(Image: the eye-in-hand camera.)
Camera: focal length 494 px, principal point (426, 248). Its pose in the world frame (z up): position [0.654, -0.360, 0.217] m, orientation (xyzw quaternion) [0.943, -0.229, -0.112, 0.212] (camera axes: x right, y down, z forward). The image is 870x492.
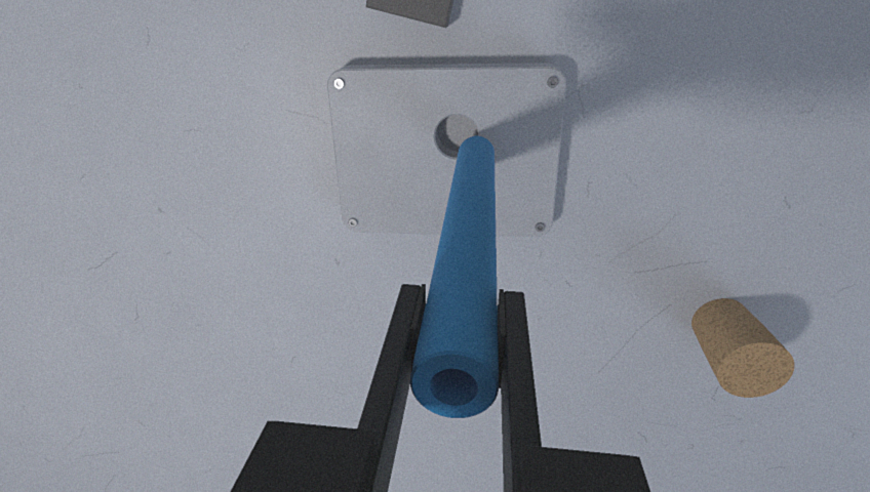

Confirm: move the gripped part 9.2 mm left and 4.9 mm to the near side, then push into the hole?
Yes. It's already straight, so go ahead.
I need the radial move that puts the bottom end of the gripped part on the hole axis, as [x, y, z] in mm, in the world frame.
[-4.6, 9.3, 0.0]
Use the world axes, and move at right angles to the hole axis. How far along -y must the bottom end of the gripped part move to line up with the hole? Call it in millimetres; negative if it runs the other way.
-9.3
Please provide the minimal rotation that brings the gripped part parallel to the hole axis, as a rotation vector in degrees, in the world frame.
[0, 0, 0]
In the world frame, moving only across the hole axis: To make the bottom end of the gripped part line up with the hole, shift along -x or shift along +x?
-x
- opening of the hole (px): (456, 136)
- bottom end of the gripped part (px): (476, 153)
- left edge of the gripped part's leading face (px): (458, 151)
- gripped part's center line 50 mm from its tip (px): (472, 197)
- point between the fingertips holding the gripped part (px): (461, 311)
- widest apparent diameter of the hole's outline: 43 px
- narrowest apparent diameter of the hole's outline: 42 px
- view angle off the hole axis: 15°
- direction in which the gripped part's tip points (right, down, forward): [0.12, -0.45, 0.88]
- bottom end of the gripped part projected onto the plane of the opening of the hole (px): (476, 151)
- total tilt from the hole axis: 0°
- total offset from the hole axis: 10.4 mm
